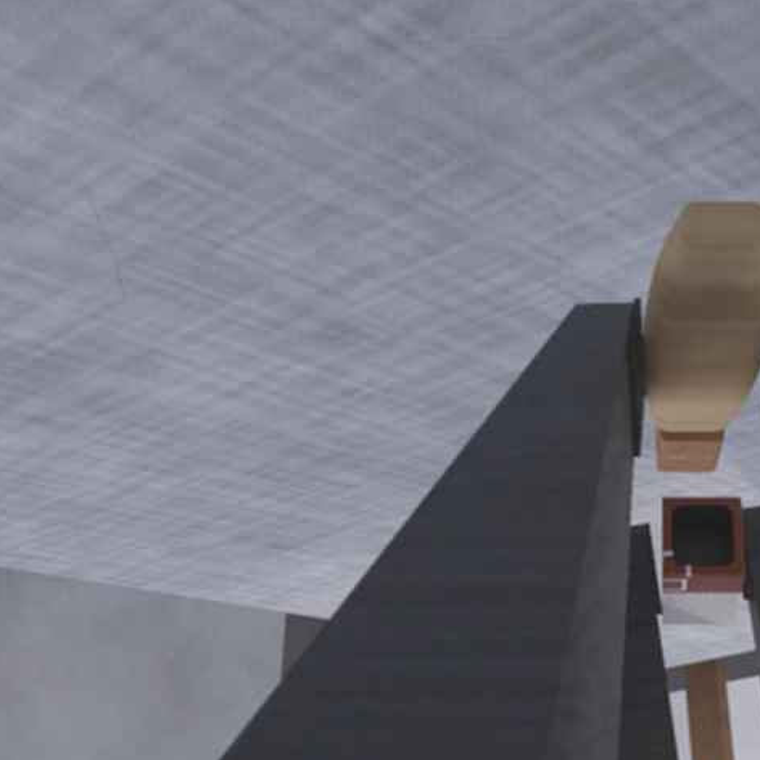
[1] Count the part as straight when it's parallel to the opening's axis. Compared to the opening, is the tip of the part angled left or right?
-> Left.

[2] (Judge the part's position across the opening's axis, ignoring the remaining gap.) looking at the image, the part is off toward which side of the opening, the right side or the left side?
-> the left side

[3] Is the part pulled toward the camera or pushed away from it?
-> pushed
